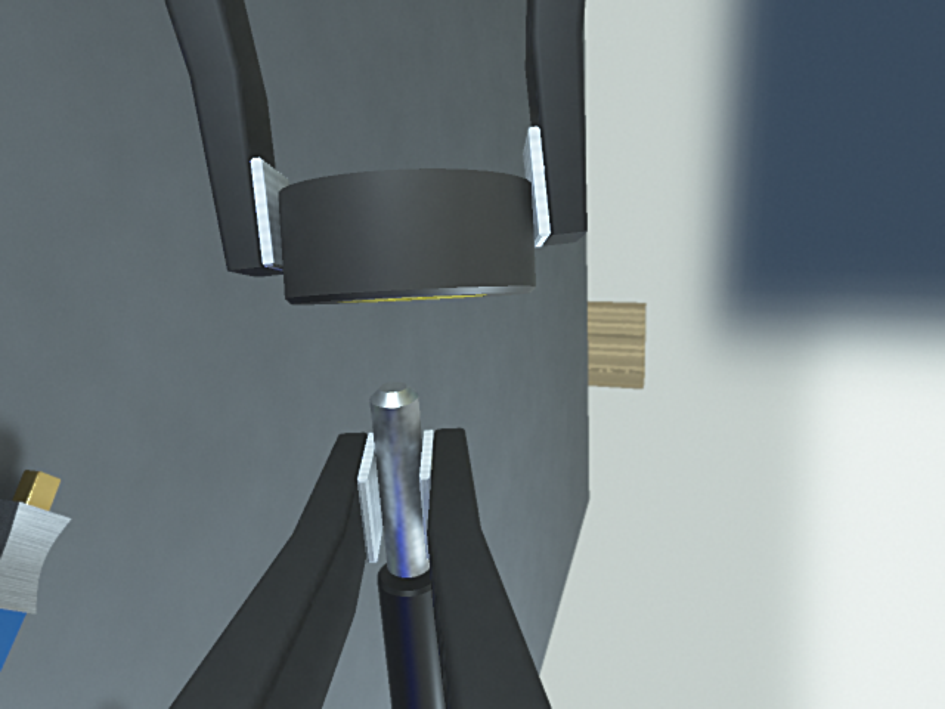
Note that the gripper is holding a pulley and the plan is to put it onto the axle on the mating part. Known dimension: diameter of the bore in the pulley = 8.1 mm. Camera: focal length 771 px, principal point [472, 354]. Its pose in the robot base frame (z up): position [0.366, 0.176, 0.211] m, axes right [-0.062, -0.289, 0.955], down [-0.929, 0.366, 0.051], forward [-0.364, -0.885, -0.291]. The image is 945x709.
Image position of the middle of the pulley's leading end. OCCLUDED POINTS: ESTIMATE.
[412, 298]
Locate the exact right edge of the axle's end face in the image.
[406, 385]
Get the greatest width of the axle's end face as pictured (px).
28
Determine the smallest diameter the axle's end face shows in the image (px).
11
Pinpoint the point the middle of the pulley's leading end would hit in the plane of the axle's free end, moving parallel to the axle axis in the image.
[418, 382]
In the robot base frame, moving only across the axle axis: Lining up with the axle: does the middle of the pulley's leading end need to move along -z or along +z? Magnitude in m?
0.0031 m -z
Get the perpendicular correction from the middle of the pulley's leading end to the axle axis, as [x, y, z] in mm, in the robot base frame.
[0.0, 2.4, -3.1]
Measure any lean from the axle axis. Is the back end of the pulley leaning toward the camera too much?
No
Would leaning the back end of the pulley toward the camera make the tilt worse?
No
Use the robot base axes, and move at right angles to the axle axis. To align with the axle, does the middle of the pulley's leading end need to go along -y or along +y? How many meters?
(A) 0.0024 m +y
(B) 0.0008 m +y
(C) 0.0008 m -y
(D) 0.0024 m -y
A
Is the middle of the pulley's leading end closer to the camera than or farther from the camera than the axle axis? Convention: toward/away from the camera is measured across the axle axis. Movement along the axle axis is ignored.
farther
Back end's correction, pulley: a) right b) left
b
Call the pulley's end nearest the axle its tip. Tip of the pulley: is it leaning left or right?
Left.
